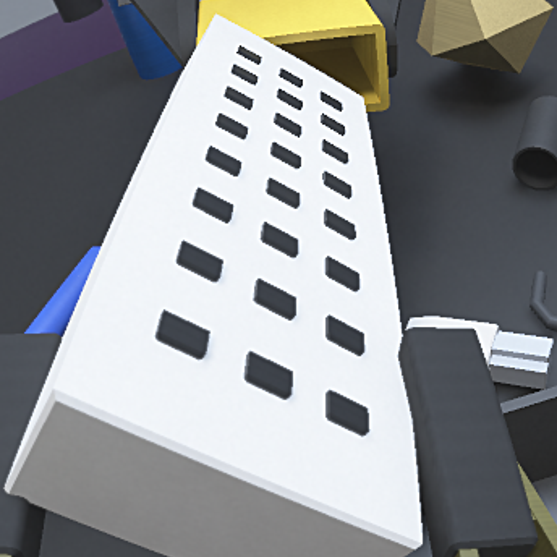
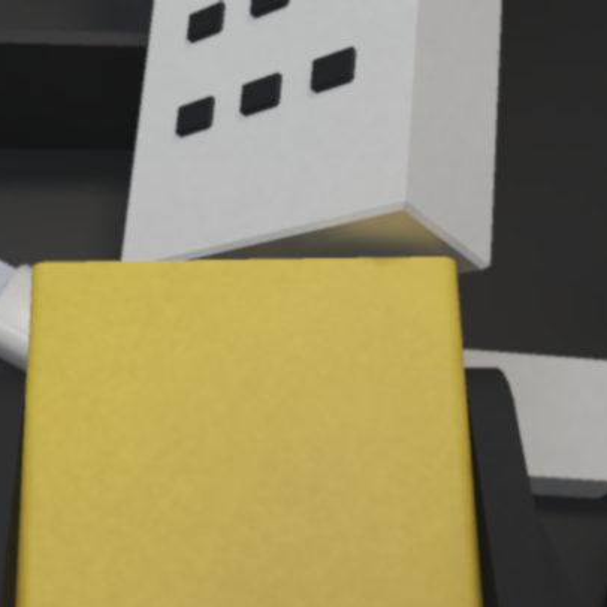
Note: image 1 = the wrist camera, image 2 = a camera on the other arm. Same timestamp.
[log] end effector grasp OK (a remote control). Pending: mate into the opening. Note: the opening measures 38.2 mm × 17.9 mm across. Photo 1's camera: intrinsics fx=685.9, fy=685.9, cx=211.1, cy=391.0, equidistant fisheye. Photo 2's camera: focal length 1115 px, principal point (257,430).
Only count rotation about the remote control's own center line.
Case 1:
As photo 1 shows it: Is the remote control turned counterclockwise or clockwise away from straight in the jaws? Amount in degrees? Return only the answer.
Clockwise, 29.6°
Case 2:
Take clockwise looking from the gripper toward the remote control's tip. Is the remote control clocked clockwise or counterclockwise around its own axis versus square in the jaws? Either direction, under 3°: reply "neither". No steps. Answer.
Clockwise
